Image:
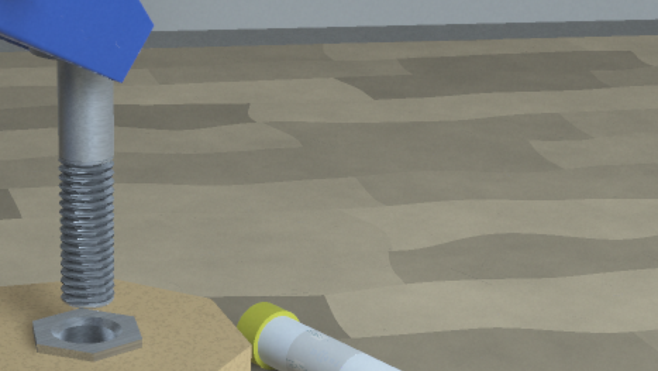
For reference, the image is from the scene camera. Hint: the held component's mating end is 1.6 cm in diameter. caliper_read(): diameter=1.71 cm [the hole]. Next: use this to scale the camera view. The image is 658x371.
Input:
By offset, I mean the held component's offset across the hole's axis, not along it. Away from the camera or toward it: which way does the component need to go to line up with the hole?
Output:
away

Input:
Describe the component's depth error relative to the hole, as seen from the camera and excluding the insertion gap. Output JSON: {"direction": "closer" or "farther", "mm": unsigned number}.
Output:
{"direction": "closer", "mm": 4.0}
